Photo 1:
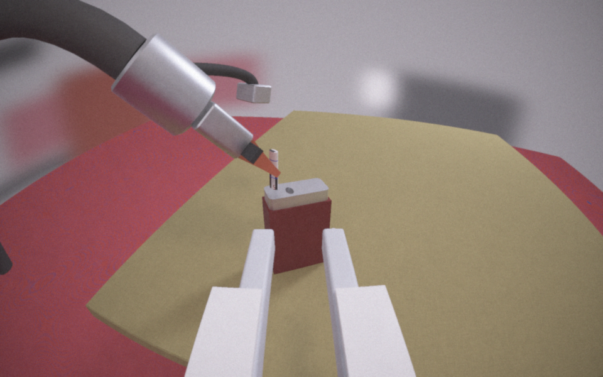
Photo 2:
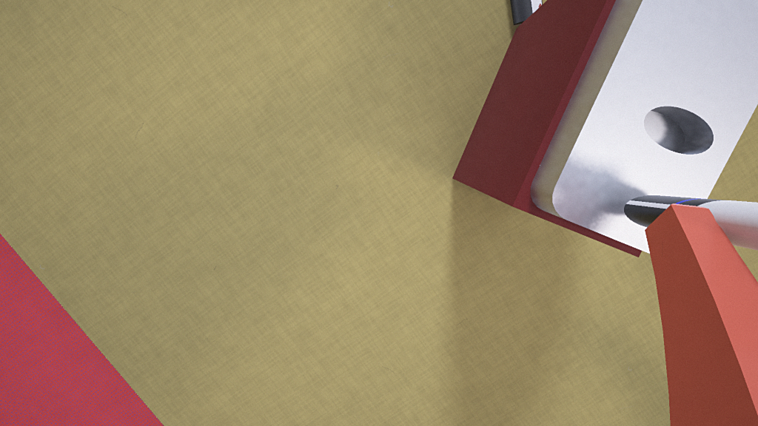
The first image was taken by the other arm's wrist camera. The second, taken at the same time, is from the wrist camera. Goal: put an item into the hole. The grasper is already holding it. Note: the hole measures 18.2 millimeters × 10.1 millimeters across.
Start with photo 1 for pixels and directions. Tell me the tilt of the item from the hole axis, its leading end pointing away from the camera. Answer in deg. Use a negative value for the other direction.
-4
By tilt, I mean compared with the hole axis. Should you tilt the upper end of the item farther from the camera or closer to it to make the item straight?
closer
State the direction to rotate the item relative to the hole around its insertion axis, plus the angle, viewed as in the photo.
clockwise, 15°
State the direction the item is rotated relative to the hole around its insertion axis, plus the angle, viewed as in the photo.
counterclockwise, 15°
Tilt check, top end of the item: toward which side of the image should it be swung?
Left
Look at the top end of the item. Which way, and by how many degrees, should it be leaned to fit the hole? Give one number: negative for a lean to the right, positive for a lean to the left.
+2°
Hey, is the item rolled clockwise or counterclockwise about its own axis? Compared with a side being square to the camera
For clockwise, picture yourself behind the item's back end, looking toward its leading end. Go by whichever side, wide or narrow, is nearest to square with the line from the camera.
counterclockwise
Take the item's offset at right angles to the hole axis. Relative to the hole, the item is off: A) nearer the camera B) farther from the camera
A
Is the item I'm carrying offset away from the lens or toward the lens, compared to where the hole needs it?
It's offset toward the lens.
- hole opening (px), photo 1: (289, 190)
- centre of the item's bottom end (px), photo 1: (273, 187)
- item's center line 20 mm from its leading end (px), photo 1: (273, 172)
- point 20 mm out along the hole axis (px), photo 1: (289, 176)
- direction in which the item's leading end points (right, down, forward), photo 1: [-0.03, 0.91, 0.42]
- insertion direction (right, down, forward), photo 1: [0.00, 0.88, 0.48]
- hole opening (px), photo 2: (678, 130)
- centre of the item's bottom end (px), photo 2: (658, 212)
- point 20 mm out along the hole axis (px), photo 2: (750, 126)
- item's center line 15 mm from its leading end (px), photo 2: (706, 218)
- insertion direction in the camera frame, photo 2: [0.02, -0.16, 0.99]
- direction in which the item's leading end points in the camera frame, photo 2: [0.05, -0.09, 0.99]
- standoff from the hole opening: 8 mm
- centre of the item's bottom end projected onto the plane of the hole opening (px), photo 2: (638, 207)
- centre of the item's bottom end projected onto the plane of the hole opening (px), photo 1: (274, 193)
